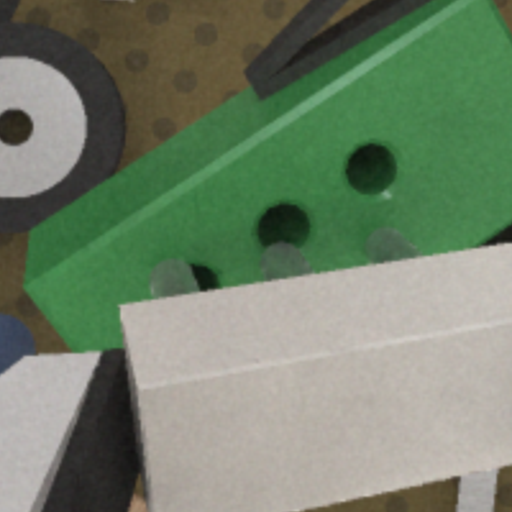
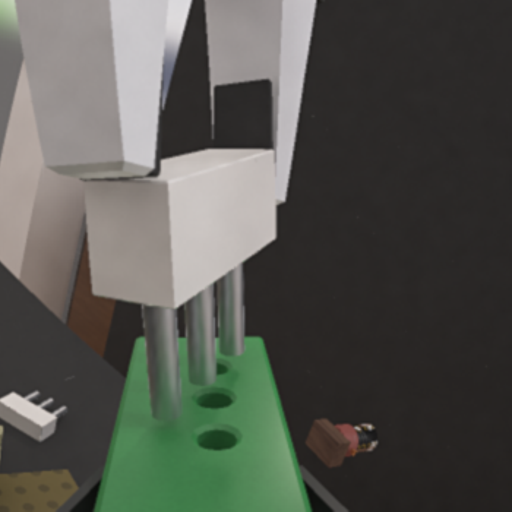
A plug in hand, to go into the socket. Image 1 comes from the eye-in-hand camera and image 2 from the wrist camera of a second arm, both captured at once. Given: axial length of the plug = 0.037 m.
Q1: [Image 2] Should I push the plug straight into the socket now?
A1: No. Tilt the plug's rear end 2 deg right, pivoting on its leading end. Turn it 28 deg counterclockwise, as seen from its rear end. Move the plug 2 mm right and 2 mm toward the camera. Then slide it straight in.
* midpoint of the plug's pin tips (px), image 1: [280, 262]
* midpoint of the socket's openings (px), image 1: [285, 231]
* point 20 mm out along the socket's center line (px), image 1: [324, 290]
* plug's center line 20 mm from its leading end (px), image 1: [327, 333]
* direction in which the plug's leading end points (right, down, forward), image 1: [-0.29, -0.20, 0.94]
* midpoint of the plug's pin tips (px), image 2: [202, 379]
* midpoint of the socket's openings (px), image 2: [214, 397]
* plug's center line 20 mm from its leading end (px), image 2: [197, 269]
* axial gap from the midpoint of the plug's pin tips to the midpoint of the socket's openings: 2 mm
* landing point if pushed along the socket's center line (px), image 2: [202, 391]
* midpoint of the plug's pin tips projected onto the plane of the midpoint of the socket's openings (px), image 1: [276, 256]
